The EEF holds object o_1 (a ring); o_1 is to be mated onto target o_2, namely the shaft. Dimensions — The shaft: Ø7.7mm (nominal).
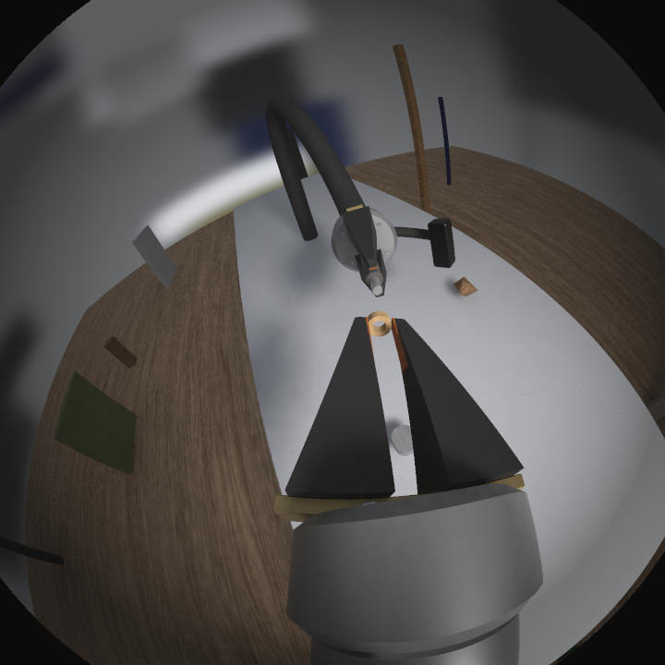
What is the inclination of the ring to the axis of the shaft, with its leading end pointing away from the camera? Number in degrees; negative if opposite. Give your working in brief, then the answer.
If it were straight, the ring would be seen about 39° from end-on
It's seen about 33° from end-on
Its rear end leans 39 - 33 = 6° toward the camera, so its leading end points away from the camera
Answer: 6
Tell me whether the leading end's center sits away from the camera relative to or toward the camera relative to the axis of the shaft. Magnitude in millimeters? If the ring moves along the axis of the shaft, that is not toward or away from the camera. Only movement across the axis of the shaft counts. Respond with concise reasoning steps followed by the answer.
Leading end at x=378, y=321, shaft at x=377, y=291
Gap along the axis ≈ 29.2 mm
Pushed straight on, it lands at x=372, y=295
Its miss has a component of 3.1 px away from the camera
Scale that way ≈ 1.22 px/mm
Offset = 3.1 / 1.22 = 2.5 mm
Answer: 2.5 mm away
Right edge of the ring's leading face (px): x=390, y=318
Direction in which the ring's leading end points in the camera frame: [0.08, -0.58, 0.81]
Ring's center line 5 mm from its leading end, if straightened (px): x=379, y=326
